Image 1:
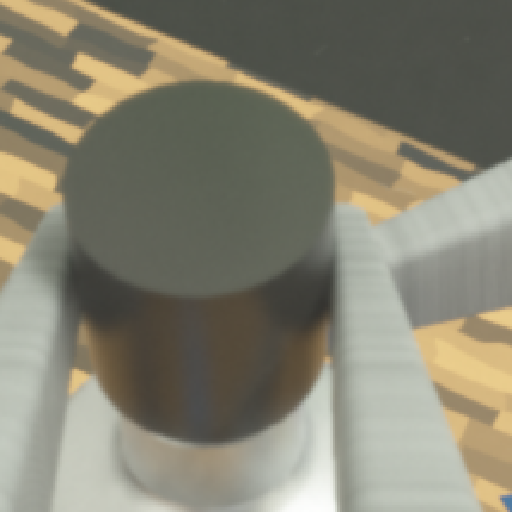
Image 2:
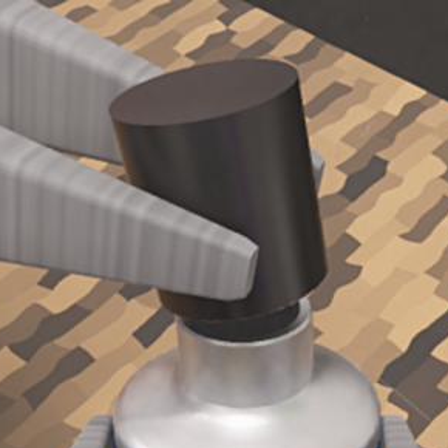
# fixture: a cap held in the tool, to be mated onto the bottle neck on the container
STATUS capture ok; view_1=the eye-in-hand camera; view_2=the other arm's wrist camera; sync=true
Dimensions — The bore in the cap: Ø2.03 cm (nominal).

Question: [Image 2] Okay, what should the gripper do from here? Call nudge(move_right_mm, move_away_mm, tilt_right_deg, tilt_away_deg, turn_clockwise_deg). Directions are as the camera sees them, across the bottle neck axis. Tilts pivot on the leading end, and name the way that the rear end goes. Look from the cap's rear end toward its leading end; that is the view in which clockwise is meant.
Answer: nudge(-0.1, 0.1, 9, -3, 0)
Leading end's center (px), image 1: [208, 340]
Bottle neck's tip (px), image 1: [209, 370]
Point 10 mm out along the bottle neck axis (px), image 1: [205, 303]
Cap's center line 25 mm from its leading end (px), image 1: [199, 188]
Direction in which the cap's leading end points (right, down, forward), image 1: [0.00, 0.59, 0.81]
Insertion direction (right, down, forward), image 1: [0.01, 0.72, 0.70]
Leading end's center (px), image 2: [243, 279]
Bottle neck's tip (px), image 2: [244, 307]
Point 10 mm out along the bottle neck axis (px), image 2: [241, 242]
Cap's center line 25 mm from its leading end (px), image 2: [204, 96]
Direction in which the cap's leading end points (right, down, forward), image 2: [0.16, 0.81, 0.57]
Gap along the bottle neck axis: 4.5 mm
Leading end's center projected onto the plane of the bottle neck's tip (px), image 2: [244, 308]
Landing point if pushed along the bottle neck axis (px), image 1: [210, 369]
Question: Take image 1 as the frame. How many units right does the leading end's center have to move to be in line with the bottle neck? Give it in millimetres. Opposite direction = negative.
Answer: -0.1
